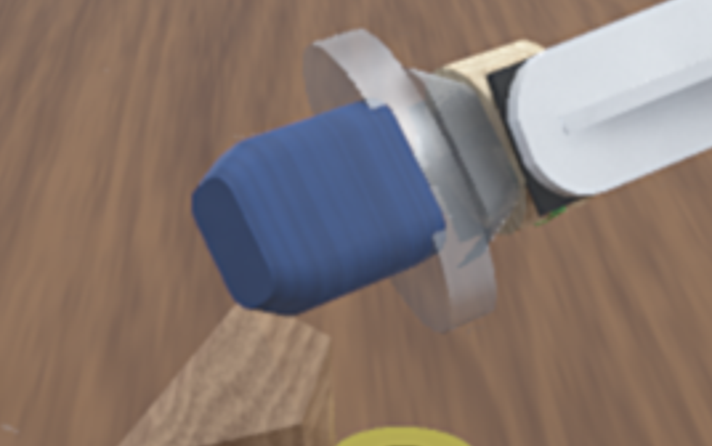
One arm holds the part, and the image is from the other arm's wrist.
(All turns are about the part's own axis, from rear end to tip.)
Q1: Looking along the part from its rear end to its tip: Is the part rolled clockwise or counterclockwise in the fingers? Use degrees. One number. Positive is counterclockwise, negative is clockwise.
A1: -8
